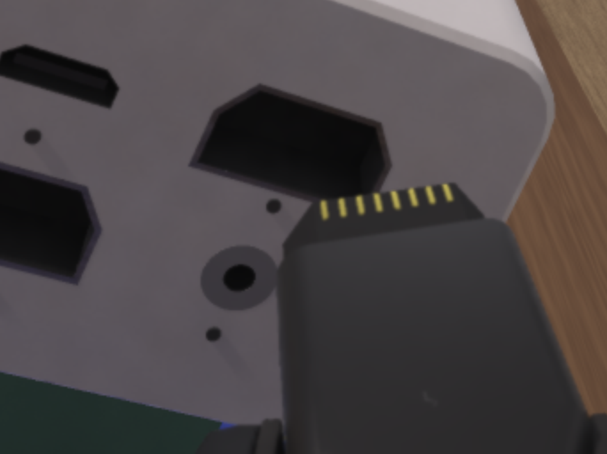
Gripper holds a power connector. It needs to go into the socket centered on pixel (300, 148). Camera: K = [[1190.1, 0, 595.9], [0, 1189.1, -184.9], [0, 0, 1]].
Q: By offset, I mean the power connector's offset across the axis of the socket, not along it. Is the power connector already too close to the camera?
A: Yes

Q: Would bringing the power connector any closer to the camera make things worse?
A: Yes

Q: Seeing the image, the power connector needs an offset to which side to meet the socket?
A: The left

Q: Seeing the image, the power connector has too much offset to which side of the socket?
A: The right

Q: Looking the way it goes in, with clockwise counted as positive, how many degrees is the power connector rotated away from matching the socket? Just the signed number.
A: -25

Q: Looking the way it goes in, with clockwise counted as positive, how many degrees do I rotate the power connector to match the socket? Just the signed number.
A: +25

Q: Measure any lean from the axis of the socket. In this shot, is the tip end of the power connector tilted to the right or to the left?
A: It's tilted to the left.

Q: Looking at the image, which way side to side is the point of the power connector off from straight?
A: Left

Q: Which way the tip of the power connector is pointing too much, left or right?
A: It points too much to the left.
